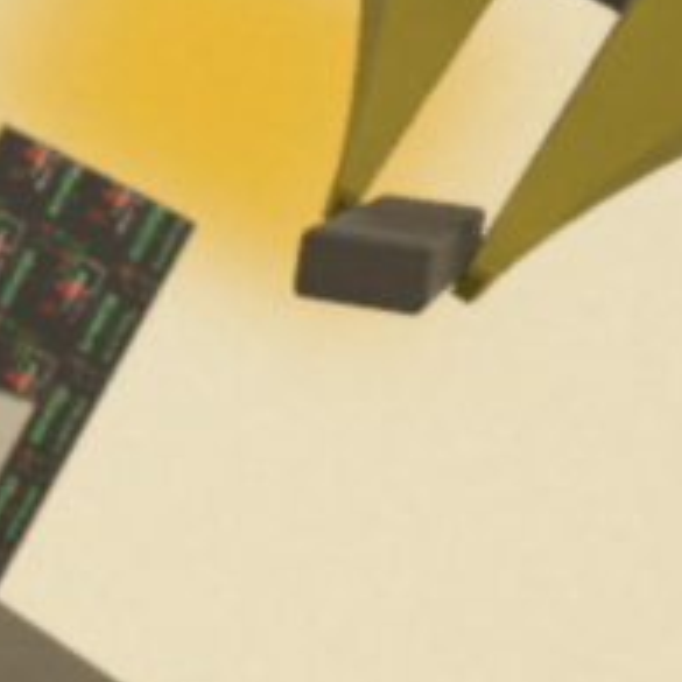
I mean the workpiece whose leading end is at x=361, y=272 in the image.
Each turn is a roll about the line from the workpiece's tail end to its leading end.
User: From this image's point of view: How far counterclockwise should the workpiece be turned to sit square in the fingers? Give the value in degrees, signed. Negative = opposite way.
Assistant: -23
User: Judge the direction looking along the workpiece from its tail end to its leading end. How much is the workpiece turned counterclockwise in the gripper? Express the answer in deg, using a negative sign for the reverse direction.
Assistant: -23
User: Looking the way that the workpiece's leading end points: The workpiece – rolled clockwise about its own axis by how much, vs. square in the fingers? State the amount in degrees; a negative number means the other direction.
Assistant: 23
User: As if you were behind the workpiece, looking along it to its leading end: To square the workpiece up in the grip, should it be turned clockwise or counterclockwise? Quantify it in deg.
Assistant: counterclockwise, 23°
